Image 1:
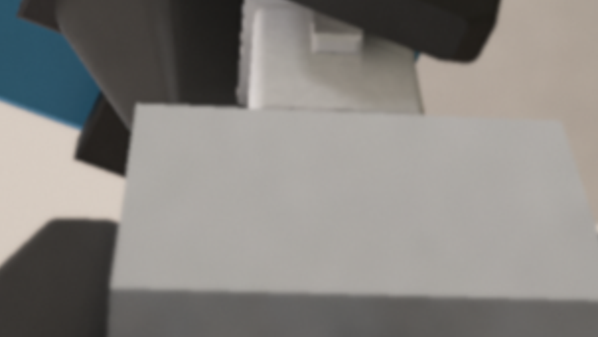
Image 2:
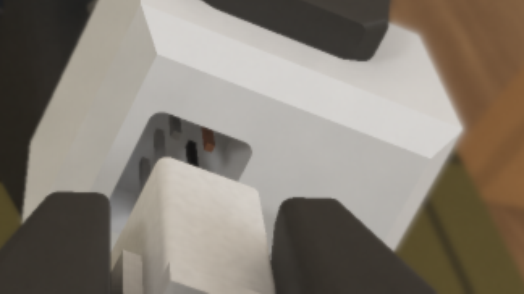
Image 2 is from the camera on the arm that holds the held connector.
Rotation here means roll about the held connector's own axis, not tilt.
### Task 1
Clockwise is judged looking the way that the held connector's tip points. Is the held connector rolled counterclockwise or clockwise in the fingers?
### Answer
clockwise
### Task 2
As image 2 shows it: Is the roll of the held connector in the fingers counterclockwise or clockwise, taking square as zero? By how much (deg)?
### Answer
clockwise, 20°
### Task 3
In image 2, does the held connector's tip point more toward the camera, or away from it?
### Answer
away
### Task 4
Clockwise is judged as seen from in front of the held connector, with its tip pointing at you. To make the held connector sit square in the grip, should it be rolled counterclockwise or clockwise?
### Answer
clockwise
